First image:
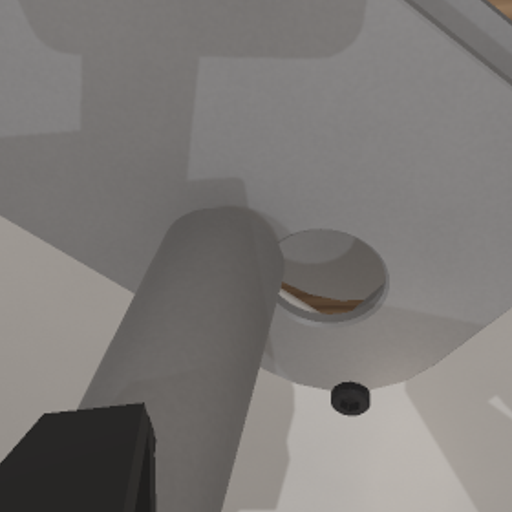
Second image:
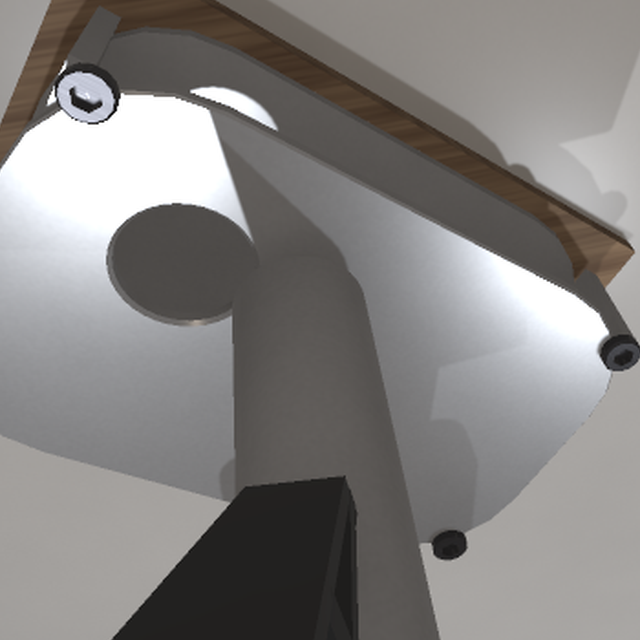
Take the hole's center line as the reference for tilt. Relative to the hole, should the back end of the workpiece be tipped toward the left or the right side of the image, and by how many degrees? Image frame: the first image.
Toward the right side, 3 degrees

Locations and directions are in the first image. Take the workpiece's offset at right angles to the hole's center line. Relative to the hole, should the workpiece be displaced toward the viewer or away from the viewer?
Away from the viewer

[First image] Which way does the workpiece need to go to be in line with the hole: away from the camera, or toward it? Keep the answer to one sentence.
It needs to go away from the camera.

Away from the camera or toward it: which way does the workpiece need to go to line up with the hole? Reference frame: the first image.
away

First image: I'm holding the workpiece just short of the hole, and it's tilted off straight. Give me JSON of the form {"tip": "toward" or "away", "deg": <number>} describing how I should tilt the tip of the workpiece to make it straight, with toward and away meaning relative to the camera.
{"tip": "toward", "deg": 3}

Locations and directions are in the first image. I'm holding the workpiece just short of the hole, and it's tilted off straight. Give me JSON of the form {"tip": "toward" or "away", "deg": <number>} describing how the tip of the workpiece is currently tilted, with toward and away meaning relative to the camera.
{"tip": "away", "deg": 3}

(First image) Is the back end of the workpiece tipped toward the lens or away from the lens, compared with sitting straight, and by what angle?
Toward the lens, 3°

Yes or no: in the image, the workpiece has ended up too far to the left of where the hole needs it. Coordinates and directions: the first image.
Yes
